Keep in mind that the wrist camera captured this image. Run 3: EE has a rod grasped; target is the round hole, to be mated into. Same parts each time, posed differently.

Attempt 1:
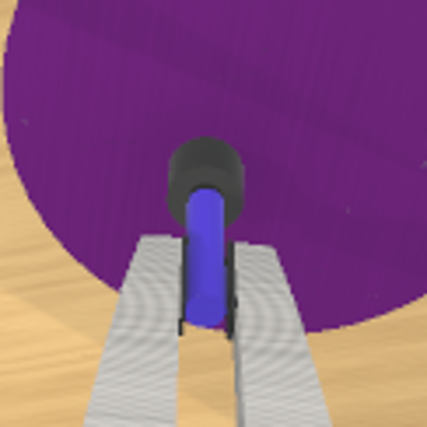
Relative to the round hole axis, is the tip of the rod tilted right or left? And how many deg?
0°
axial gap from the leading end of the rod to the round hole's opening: 1 mm

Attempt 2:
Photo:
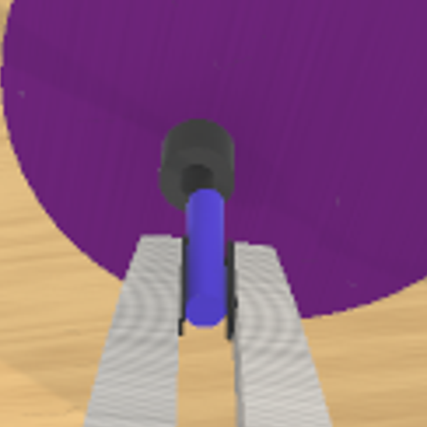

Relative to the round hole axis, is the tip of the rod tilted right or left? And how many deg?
1° left
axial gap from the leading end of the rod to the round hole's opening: 5 mm

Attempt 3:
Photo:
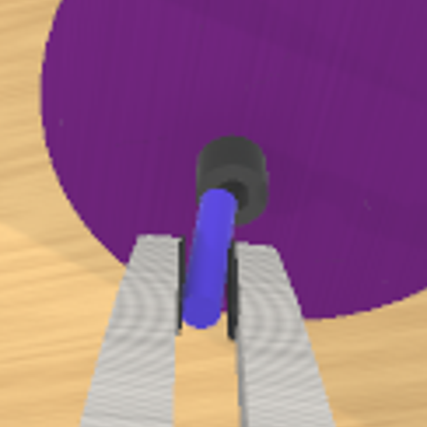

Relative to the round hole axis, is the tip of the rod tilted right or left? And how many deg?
5° right
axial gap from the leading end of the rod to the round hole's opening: 12 mm

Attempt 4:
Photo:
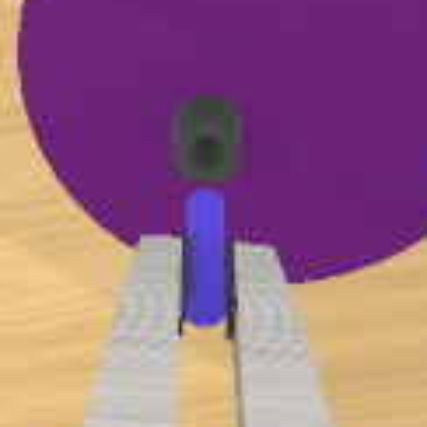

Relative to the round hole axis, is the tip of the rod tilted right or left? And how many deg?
0°
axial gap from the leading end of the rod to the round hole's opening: 20 mm

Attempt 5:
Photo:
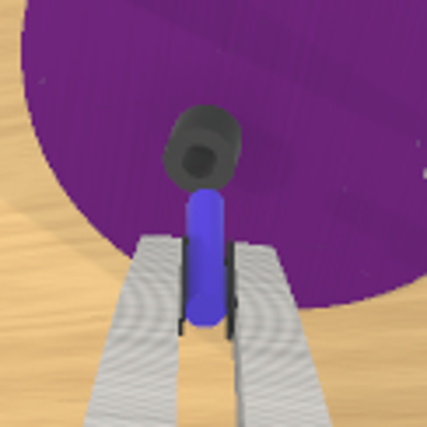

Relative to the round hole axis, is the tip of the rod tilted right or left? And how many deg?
8° left
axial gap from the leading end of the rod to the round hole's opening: 14 mm
